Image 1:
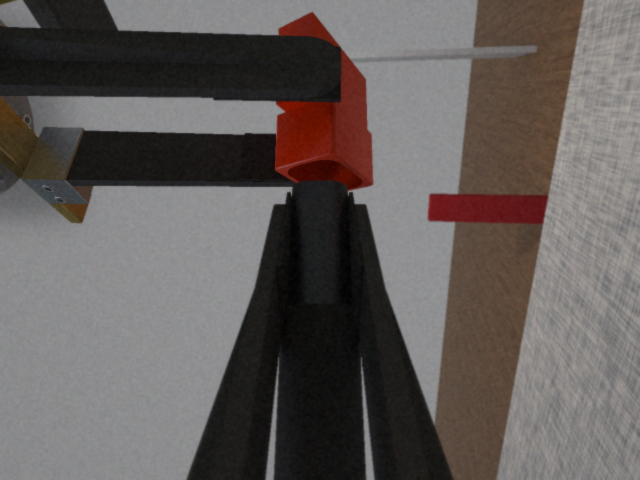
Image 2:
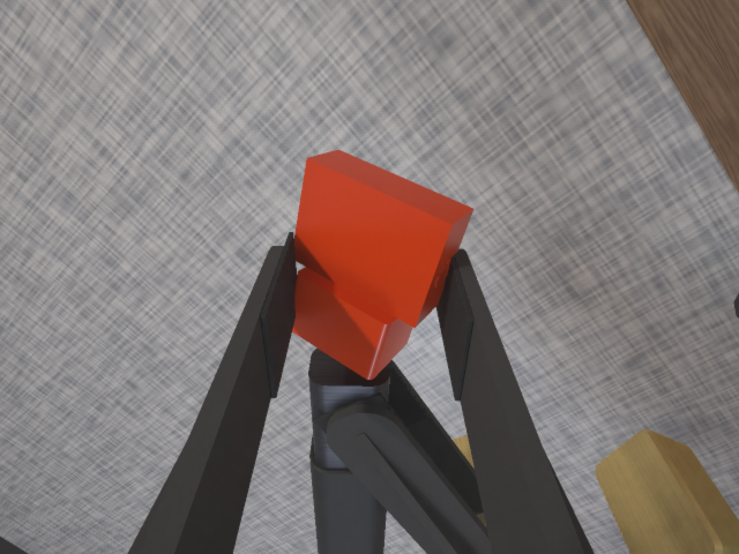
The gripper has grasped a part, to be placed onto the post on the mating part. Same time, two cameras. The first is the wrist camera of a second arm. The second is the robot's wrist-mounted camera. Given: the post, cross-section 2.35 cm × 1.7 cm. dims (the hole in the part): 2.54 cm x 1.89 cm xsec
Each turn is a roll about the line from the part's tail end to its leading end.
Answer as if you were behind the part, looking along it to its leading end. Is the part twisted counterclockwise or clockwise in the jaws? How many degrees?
32 deg clockwise
